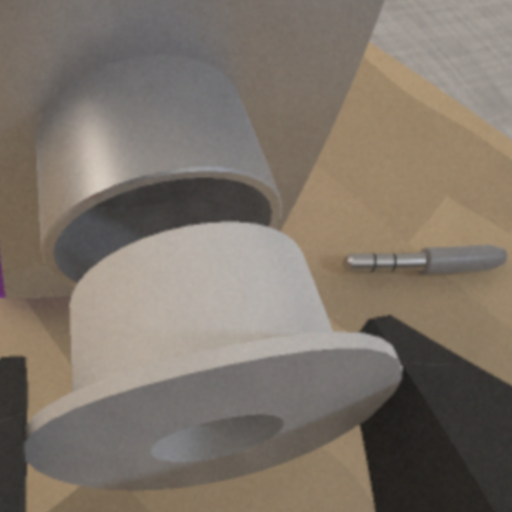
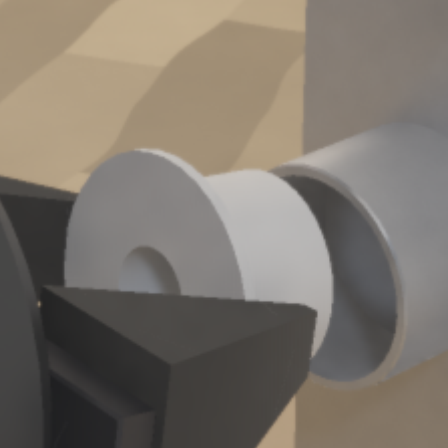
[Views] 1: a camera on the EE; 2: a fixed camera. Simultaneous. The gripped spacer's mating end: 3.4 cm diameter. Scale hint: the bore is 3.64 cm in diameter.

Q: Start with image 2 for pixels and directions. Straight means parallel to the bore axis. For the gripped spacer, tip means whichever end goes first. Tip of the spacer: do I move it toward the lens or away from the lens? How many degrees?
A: Toward the lens, 3°
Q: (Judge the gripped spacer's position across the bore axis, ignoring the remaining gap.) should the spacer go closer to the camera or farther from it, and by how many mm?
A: farther from the camera, 4 mm
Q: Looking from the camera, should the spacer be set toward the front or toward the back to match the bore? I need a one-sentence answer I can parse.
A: It should be set toward the back.
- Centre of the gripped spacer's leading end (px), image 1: [189, 298]
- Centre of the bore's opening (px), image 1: [165, 244]
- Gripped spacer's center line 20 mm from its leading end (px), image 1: [214, 422]
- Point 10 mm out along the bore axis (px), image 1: [176, 297]
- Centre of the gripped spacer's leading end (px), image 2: [259, 273]
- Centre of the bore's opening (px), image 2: [316, 279]
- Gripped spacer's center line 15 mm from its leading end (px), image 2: [187, 289]
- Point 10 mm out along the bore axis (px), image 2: [272, 298]
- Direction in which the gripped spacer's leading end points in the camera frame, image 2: [0.84, -0.19, 0.50]
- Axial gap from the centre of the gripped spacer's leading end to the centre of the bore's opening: 13 mm
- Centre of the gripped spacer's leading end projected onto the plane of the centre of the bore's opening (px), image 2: [318, 248]
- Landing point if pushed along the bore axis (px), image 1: [173, 224]
